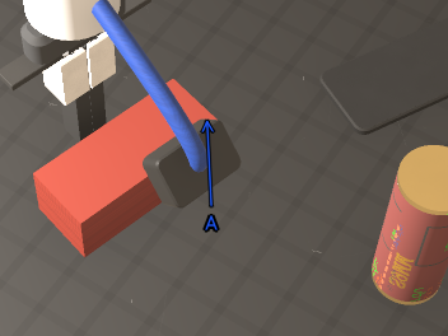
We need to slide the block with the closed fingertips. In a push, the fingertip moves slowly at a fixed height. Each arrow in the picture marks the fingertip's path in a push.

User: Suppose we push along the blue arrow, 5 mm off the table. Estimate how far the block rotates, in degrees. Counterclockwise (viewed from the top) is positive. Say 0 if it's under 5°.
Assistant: 27
